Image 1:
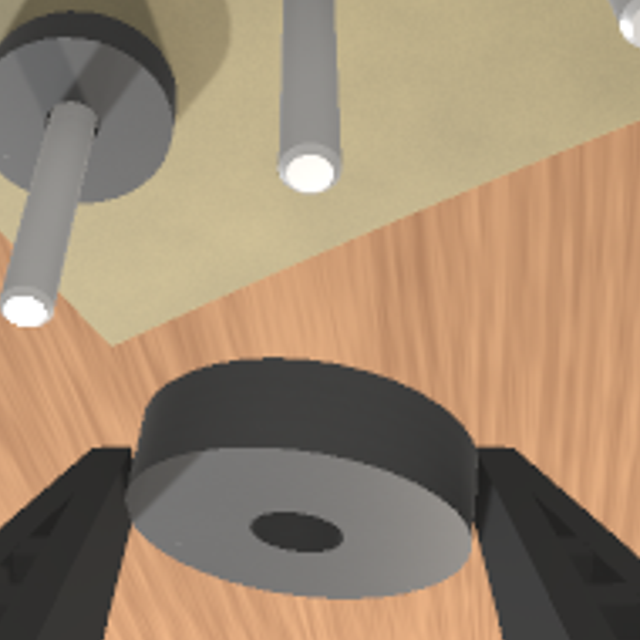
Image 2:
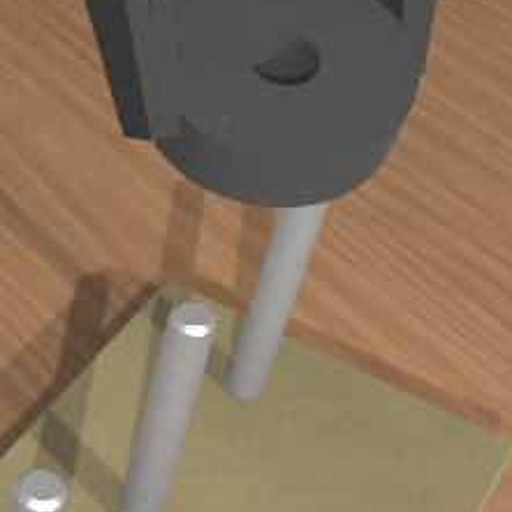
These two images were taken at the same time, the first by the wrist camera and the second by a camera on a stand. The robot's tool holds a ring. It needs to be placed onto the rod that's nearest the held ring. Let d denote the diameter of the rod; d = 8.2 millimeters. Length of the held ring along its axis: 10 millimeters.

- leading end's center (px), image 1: (309,449)
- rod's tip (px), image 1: (310,173)
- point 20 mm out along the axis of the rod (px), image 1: (310,276)
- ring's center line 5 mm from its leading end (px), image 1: (303,491)
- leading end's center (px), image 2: (267,108)
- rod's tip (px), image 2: (194,314)
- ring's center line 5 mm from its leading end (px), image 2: (275,83)
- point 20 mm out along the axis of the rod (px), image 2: (219,221)
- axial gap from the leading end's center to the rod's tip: 42.9 mm
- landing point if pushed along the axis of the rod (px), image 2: (204,329)
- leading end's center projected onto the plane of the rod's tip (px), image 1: (308,197)
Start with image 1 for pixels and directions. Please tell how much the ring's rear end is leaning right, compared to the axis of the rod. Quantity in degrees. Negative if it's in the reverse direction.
-8
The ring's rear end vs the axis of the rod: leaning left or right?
left
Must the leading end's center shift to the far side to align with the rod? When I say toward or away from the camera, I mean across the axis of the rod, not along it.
no
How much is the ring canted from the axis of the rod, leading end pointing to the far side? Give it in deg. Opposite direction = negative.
-12
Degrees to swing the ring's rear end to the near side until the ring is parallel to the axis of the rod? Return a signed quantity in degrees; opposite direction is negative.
12
